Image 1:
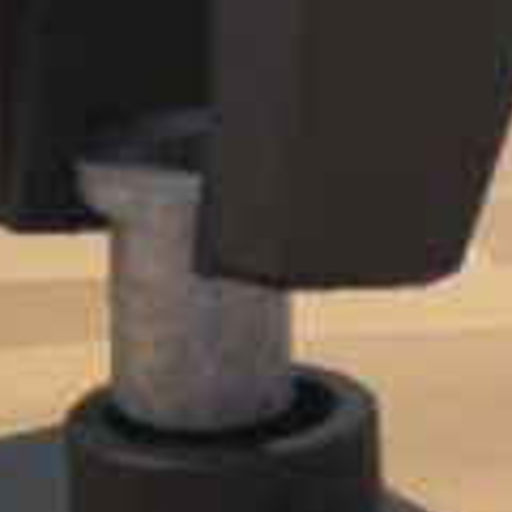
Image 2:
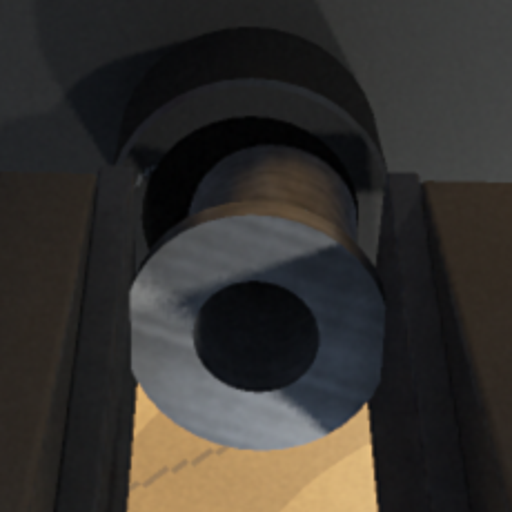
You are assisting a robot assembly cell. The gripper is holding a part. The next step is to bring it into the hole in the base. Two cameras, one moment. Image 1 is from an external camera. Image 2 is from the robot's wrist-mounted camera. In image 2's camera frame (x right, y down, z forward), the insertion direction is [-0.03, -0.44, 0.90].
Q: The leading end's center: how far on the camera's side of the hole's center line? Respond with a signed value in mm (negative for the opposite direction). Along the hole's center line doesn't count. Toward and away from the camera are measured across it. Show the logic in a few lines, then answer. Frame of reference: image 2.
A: Image 2: leading end at (273, 223), hole at (250, 218)
Image 1: leading end at (201, 393), hole at (219, 408)
Let g be the gap along the axis, d the offset away from image 2's camera, and s the offset to the right in image 2
s ≈ 1.5 mm
In image 2 it looks 0.4 mm out along the axis: 0.41 g + 0.91 d - 0.02 s = 0.4
In image 1 it looks 1.0 mm out along the axis: 0.94 g + 0.25 d + 0.22 s = 1.0
Solving: g = 0.7 mm, d = 0.2 mm
Final answer: -0.2
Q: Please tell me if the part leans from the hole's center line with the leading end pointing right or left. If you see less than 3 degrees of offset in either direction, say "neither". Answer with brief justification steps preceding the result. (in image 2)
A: Leading end at (273, 223)
10 mm back along its center line: (263, 288)
If it were straight, that would be at (277, 290)
The difference has a component of 13.8 px left
At about 16.08 px/mm, that's 13.8 / 16.08 = 0.9 mm
Its rear end leans asin(0.9 / 10) = 5° that way, so its leading end points right
Final answer: right
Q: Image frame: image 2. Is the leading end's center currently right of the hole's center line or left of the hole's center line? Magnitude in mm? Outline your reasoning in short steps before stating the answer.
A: Leading end at (273, 223), hole at (250, 218)
Gap along the axis ≈ 0.7 mm
Pushed straight in, it lands at (273, 219)
Its miss has a component of 22.4 px right
Scale that way ≈ 14.48 px/mm
Offset = 22.4 / 14.48 = 1.5 mm
Final answer: 1.5 mm right
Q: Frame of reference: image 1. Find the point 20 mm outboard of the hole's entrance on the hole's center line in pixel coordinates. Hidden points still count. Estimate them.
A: (199, 107)
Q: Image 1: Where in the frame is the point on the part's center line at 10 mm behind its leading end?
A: (200, 248)
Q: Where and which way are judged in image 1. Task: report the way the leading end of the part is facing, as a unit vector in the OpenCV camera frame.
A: [0.07, 0.92, 0.38]
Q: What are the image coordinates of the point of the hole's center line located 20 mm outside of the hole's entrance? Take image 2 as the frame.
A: (254, 364)
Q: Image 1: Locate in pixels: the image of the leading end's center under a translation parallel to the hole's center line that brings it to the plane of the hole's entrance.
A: (202, 403)
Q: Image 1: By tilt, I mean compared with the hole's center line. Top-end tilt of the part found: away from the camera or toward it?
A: The top end is tilted 4° toward the camera.
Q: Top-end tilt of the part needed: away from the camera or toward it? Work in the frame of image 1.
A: The top end needs tilting 4° away from the camera.
